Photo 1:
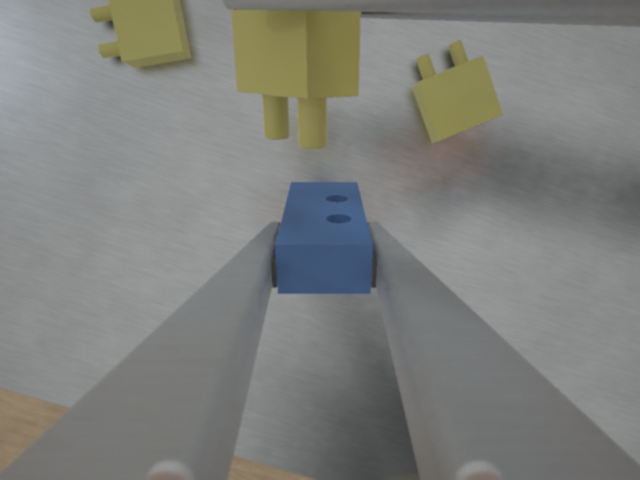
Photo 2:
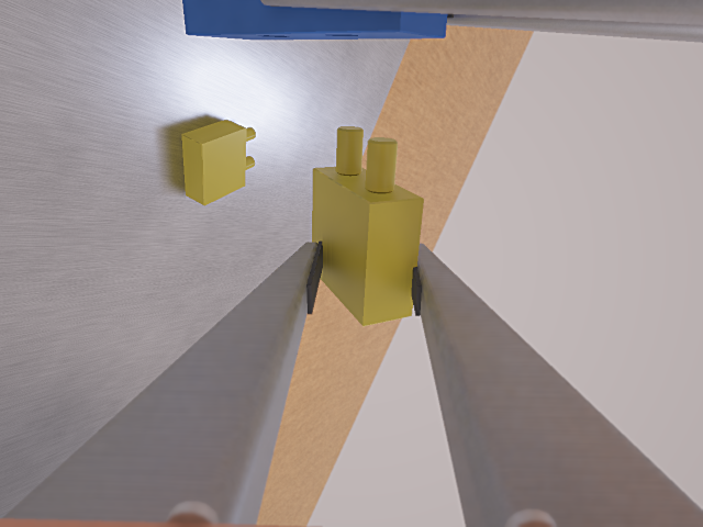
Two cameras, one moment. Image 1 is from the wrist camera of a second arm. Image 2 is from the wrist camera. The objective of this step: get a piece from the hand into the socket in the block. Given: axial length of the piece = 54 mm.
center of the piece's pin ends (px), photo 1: (293, 142)
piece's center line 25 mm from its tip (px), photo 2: (361, 211)
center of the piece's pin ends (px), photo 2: (365, 133)
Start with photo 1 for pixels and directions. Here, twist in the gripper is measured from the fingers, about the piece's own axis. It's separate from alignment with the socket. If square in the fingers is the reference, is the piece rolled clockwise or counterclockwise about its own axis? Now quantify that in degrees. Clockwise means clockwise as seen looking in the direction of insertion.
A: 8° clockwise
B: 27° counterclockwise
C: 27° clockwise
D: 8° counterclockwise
C
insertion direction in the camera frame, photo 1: [0.00, 0.92, 0.39]
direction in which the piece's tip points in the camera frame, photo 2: [0.04, -0.92, -0.39]
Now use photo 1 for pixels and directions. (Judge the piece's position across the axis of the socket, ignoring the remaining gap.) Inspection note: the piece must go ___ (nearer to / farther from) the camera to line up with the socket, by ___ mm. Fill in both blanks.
Farther from, 10.6 mm
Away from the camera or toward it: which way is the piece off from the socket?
toward
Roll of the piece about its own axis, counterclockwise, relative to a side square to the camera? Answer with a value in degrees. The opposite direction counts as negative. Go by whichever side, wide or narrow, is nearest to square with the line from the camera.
+31
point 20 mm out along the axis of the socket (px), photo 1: (338, 154)
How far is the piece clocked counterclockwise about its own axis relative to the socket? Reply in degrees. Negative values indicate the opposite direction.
+35
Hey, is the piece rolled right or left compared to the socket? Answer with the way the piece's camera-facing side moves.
right
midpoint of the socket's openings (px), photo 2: (306, 35)
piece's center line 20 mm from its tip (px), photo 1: (291, 76)
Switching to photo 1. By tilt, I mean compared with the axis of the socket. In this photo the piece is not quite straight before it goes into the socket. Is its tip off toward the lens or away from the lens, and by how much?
Toward the lens, 2°
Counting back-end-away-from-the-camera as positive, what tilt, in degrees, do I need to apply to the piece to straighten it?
-2 degrees
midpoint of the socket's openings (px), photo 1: (337, 208)
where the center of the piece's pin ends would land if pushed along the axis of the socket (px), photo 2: (367, 38)
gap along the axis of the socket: 26.4 mm
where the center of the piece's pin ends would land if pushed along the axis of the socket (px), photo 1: (295, 218)
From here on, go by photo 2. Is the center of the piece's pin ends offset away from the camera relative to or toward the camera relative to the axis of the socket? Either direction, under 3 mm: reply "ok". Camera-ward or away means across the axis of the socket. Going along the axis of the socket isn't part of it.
away
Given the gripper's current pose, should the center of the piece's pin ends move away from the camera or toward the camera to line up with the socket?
toward
